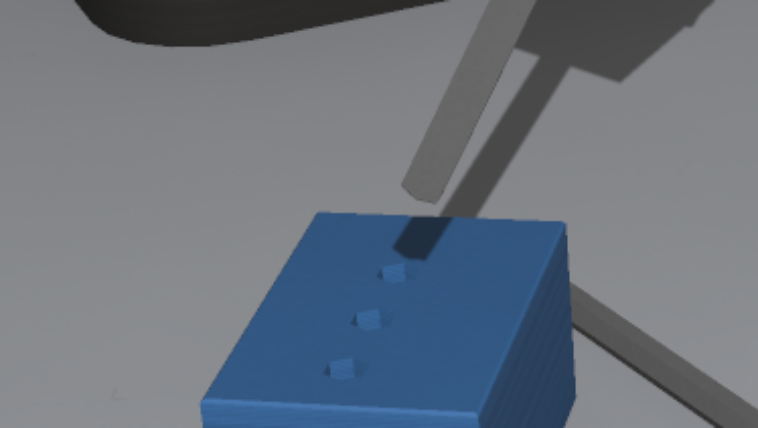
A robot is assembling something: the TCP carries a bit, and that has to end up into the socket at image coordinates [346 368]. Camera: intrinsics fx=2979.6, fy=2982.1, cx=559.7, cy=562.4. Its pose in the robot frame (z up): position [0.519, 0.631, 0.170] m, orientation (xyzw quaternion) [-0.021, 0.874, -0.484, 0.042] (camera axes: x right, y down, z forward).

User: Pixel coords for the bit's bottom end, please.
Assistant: (420, 191)

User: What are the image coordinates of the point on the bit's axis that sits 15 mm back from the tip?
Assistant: (480, 69)

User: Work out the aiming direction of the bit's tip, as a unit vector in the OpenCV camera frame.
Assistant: [-0.42, 0.74, 0.53]

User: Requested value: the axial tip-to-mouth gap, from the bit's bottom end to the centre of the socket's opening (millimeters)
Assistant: 20.4 mm

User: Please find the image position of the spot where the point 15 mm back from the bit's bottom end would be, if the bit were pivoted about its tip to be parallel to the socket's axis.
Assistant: (408, 52)

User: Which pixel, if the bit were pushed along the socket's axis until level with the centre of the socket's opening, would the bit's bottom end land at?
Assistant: (435, 370)

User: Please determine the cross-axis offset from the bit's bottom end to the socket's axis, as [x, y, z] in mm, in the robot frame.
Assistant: [9.5, -0.5, 0.0]

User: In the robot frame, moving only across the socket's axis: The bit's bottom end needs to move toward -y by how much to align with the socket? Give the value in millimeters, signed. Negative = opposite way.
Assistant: 0.5

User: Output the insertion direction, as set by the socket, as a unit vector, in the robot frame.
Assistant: [0.00, 0.00, -1.00]

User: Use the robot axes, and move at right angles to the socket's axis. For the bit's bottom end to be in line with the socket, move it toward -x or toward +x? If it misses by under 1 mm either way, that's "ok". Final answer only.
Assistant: +x

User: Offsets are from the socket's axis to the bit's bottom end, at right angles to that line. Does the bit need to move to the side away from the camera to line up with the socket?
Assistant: Yes

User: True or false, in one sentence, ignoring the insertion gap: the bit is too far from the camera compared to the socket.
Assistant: False, it is not too far from the camera.

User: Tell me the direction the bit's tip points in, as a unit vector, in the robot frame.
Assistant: [0.47, -0.02, -0.88]

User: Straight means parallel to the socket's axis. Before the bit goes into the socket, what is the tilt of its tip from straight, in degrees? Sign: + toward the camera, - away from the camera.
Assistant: -7°

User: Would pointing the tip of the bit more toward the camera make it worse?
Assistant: No

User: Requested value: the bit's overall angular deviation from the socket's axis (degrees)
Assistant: 28°
